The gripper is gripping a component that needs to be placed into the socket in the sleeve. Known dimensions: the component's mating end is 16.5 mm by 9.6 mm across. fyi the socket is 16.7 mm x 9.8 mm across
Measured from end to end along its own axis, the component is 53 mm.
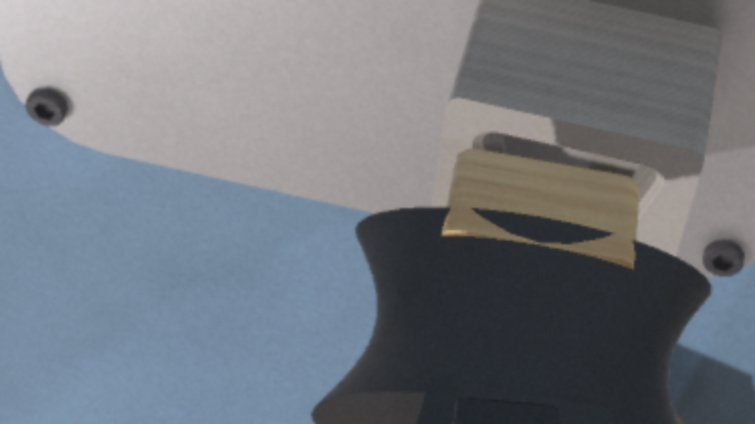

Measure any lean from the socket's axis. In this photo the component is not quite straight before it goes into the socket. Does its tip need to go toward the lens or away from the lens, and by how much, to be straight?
Toward the lens, 2°
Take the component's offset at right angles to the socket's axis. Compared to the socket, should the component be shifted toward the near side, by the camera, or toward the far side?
Toward the far side, 6 mm.
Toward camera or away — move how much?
6 mm away from the camera.
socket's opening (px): (561, 193)
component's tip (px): (541, 200)
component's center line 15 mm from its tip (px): (526, 317)
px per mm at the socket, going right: 10.5
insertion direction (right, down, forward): [0.18, -0.73, 0.66]
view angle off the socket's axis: 42°
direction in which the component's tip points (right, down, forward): [0.11, -0.72, 0.68]
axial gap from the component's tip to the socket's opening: 8 mm
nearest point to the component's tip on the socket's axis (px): (548, 250)
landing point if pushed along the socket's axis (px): (555, 143)
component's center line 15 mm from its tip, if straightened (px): (514, 318)
